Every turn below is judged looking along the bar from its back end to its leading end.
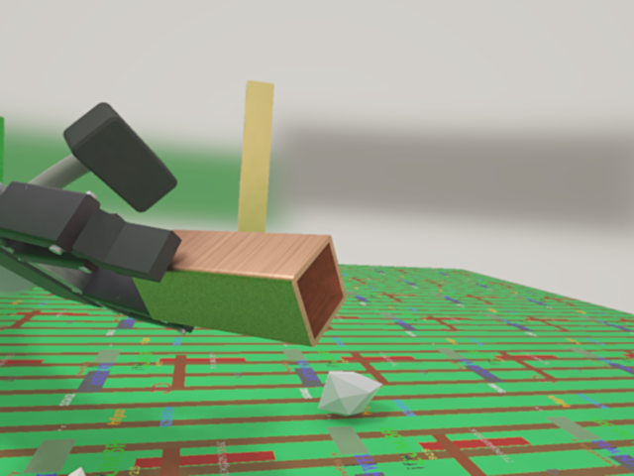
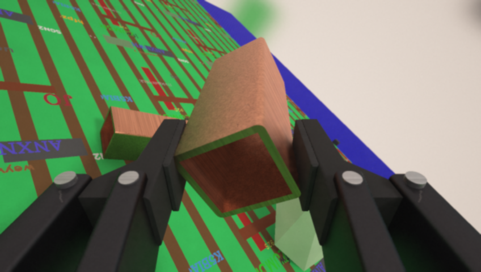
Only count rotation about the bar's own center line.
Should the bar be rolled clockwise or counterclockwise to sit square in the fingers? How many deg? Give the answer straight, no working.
27° clockwise

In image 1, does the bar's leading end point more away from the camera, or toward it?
Toward
